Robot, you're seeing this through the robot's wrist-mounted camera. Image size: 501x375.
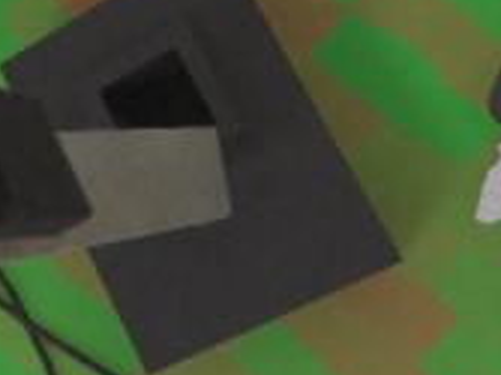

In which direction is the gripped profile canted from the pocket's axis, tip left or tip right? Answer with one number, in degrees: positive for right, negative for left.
18
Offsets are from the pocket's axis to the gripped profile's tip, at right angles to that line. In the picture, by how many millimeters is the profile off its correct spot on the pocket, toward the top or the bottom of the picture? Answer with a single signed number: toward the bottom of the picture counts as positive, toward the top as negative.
+19.7 mm
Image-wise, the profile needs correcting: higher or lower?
Higher
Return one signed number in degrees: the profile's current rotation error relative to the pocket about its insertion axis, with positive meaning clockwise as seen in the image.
18
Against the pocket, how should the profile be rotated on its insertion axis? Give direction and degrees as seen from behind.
Anticlockwise 18°
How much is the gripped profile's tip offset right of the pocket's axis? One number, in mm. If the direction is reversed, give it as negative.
8.6
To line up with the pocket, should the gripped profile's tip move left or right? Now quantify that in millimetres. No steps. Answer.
left, 8.6 mm
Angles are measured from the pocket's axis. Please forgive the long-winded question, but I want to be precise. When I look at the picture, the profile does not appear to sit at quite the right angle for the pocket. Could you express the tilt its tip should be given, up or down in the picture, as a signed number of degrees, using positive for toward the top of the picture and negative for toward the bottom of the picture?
-8°
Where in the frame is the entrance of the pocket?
(155, 106)
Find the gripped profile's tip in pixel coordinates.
(182, 179)
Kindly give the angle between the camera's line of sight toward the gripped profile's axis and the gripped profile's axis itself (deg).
28°
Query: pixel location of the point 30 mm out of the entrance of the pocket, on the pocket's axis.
(127, 81)
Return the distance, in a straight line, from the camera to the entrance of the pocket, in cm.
22.2 cm
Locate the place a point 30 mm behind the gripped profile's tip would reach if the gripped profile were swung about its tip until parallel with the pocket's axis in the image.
(155, 163)
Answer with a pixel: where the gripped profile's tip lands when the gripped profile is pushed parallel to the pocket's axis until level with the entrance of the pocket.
(192, 185)
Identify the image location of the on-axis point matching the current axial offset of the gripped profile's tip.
(142, 95)
